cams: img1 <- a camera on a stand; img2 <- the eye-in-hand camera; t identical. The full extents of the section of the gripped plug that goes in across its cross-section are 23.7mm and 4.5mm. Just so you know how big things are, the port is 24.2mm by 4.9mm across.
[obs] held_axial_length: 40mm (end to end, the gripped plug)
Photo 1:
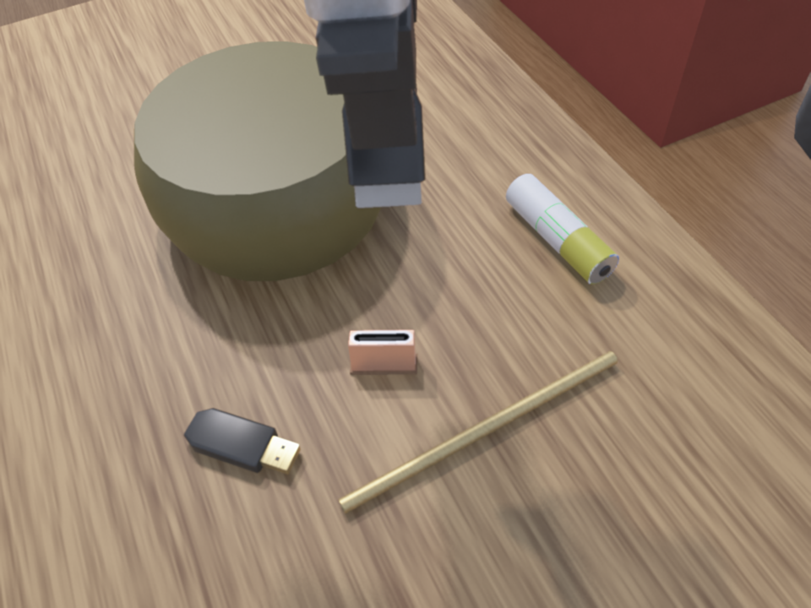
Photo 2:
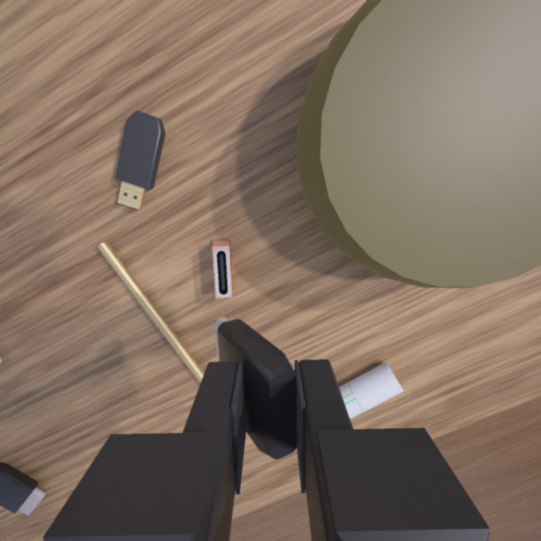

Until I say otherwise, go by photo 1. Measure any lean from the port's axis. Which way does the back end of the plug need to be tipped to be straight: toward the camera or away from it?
The back end needs to be tipped toward the camera.
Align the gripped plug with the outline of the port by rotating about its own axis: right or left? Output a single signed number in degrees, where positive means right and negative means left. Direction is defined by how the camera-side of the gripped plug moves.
0
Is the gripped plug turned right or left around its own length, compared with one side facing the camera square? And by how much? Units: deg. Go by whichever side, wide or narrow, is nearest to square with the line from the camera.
5° left
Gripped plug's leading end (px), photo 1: (388, 204)
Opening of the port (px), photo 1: (381, 337)
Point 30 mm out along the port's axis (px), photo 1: (376, 286)
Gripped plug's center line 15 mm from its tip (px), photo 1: (386, 163)
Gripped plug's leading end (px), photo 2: (223, 349)
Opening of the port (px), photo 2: (222, 273)
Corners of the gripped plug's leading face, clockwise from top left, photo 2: (214, 318), (227, 316), (231, 378), (219, 382)
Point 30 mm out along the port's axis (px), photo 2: (221, 291)
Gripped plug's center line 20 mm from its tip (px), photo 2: (248, 377)
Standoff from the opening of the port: 69 mm
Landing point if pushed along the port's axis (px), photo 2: (224, 286)
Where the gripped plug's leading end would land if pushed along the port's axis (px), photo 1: (398, 336)
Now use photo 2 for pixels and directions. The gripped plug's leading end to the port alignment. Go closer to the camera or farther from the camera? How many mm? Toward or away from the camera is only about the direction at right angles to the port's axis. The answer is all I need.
7 mm closer
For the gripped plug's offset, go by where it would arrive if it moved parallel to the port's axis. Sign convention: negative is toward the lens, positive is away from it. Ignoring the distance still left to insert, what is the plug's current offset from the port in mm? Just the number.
7
